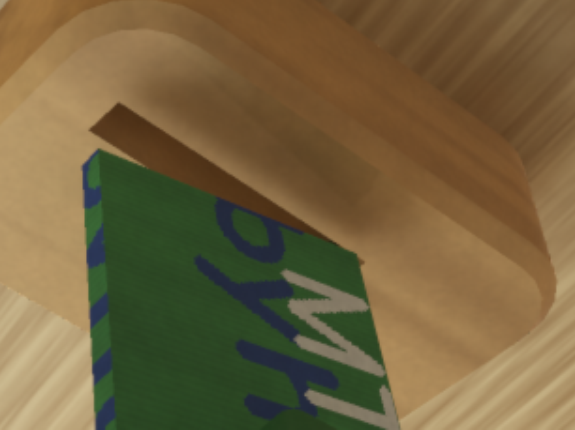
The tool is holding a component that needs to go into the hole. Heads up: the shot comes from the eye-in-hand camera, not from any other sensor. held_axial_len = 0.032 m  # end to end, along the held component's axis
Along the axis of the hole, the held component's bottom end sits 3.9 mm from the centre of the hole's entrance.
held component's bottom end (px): x=225, y=209
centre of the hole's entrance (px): x=231, y=198
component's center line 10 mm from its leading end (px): x=243, y=321
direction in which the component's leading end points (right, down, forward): [-0.09, -0.63, 0.77]
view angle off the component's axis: 50°
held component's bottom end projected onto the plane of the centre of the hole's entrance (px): x=224, y=173
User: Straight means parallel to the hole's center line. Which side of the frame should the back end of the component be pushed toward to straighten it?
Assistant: Left
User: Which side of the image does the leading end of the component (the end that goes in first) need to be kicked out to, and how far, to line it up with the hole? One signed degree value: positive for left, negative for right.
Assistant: -6°
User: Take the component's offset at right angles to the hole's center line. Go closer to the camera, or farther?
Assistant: Farther.
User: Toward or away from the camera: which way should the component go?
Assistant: Away from the camera
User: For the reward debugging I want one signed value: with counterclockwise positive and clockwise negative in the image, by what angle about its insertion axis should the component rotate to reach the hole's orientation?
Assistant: -5°
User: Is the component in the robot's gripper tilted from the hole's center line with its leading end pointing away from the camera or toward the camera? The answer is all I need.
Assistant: toward
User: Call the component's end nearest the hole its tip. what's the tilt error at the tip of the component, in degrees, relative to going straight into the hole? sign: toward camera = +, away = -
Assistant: +5°
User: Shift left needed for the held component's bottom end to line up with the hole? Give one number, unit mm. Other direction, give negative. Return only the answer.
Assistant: -1
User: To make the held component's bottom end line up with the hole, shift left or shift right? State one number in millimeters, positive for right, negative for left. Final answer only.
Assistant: 1
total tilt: 8°
